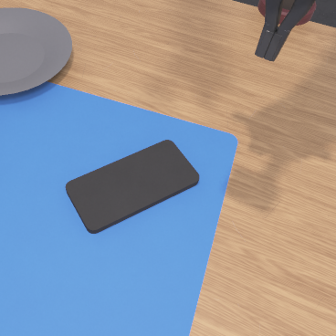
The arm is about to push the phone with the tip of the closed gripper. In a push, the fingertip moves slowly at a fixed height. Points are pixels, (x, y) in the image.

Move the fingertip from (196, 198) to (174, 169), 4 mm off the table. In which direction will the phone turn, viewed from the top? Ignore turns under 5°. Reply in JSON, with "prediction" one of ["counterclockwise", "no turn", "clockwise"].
{"prediction": "counterclockwise"}
